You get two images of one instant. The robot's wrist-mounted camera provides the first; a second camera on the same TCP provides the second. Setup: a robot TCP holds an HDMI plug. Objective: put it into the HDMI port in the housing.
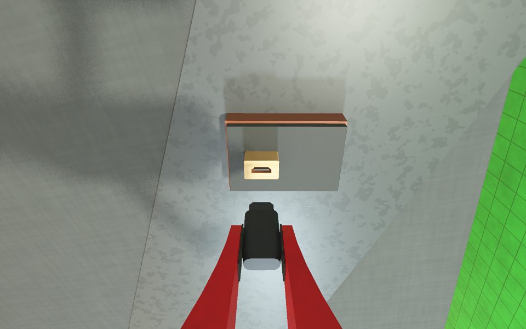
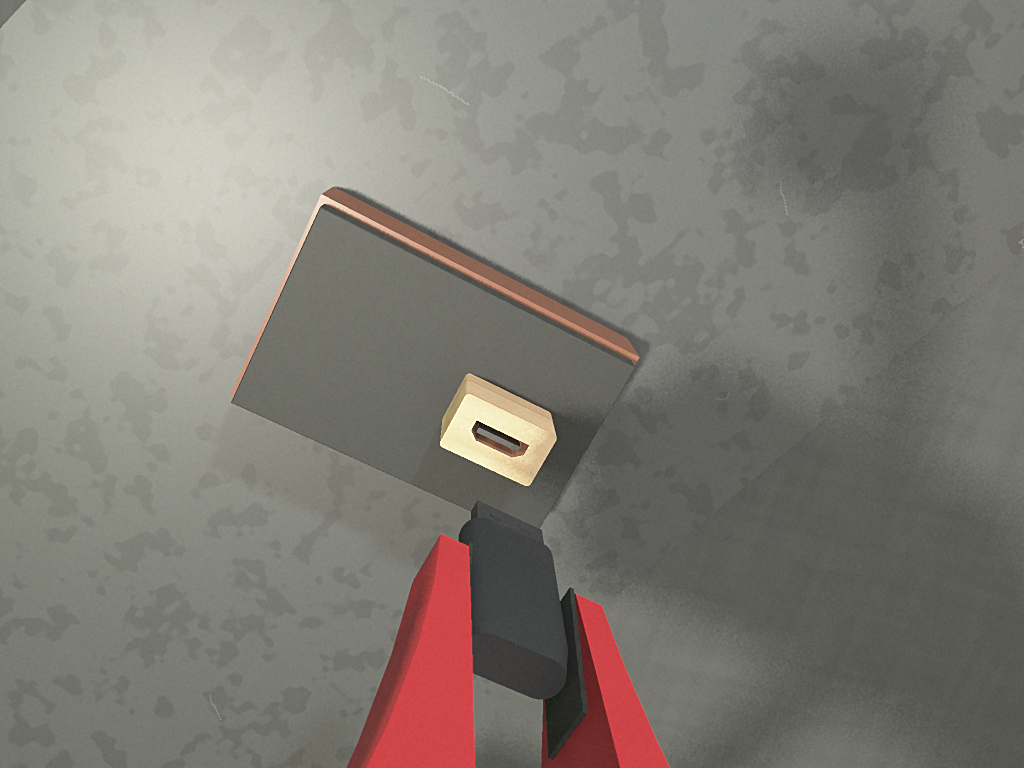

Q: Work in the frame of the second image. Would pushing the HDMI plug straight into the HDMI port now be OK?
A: Yes. It's lined up and straight, so guide it straight in.
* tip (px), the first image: [261, 205]
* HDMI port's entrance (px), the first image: [261, 170]
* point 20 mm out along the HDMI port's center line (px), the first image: [261, 185]
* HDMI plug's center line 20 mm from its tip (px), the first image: [261, 228]
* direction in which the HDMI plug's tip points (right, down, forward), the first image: [-0.01, -0.47, 0.88]
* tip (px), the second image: [504, 523]
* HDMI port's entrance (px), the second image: [498, 441]
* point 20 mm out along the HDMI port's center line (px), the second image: [501, 476]
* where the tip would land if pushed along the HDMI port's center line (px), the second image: [498, 440]
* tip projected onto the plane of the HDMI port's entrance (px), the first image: [261, 170]
